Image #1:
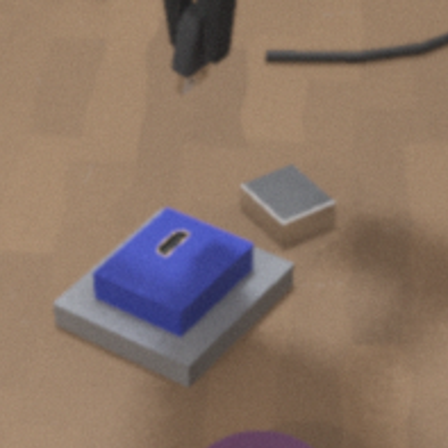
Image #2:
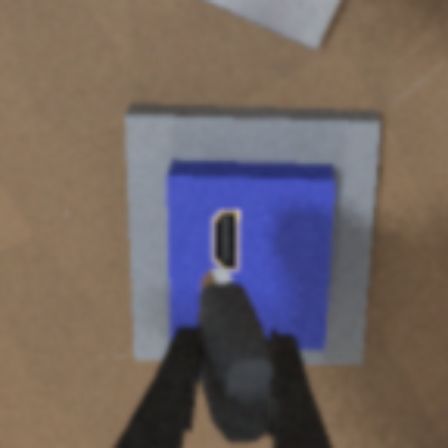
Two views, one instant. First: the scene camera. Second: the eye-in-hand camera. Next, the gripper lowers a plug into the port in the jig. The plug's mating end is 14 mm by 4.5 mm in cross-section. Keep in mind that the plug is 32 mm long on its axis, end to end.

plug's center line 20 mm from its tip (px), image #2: [232, 361]
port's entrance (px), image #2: [225, 240]
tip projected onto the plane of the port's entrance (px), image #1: [193, 223]
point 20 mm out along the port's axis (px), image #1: [170, 196]
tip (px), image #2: [211, 303]
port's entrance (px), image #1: [172, 242]
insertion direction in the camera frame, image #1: [0.04, 0.66, 0.75]

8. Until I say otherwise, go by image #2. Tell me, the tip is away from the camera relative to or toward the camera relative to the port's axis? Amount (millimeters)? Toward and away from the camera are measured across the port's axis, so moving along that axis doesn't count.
toward, 13.0 mm

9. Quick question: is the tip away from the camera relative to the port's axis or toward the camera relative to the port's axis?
toward
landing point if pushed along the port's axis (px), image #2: [226, 187]
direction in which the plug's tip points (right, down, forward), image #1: [-0.14, 0.54, 0.83]
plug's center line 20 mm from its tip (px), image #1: [199, 35]
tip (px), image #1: [190, 83]

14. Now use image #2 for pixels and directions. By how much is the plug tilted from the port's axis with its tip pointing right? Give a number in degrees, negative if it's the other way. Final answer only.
-13.1

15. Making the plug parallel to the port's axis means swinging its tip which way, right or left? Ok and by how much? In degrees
right, 13.1°
